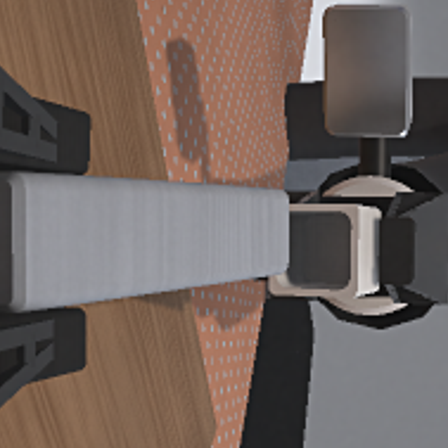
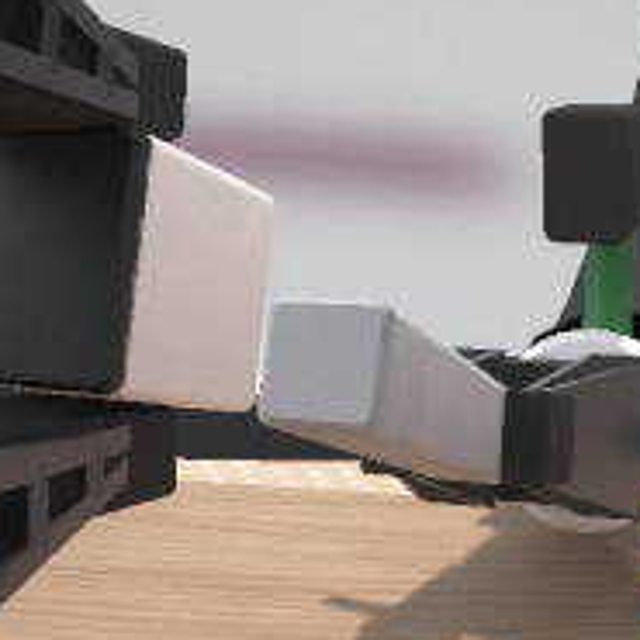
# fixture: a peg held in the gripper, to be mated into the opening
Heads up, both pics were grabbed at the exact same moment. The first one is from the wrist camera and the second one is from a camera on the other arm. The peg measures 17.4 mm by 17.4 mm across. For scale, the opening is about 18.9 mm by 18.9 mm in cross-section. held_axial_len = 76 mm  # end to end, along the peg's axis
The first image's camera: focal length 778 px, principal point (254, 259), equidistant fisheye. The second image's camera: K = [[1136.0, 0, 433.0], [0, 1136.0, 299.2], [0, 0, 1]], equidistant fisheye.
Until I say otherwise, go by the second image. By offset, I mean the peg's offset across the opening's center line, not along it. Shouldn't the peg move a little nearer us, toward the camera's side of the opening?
No

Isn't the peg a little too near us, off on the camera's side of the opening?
Yes

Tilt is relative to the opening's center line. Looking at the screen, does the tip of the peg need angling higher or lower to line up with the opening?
Lower

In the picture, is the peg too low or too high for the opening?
It's too low in the picture.

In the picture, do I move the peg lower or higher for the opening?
Move it higher in the picture.

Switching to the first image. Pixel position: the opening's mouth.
(313, 250)

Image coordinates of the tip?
(253, 231)

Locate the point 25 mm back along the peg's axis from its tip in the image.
(188, 233)

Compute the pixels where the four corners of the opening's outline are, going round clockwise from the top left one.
(277, 210), (351, 211), (350, 290), (276, 287)

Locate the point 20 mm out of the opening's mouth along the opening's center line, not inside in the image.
(284, 251)

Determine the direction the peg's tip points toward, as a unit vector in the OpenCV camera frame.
[0.46, -0.05, 0.88]

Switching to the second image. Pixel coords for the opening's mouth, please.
(171, 298)

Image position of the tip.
(320, 361)

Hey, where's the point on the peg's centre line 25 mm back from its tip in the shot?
(385, 393)

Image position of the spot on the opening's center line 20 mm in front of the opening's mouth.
(258, 323)

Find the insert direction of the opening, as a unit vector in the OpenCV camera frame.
[-0.32, -0.15, -0.93]

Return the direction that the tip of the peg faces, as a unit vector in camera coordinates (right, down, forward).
[-0.29, -0.24, -0.93]

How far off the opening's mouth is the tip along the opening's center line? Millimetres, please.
29.9 mm

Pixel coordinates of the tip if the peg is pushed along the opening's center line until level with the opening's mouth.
(201, 332)

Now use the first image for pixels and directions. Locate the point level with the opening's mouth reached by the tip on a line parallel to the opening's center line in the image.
(300, 232)

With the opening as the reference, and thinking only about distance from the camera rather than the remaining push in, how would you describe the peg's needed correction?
Closer to the camera

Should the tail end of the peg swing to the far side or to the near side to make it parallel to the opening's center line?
near side

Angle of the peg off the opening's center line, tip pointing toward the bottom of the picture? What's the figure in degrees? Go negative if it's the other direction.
-1
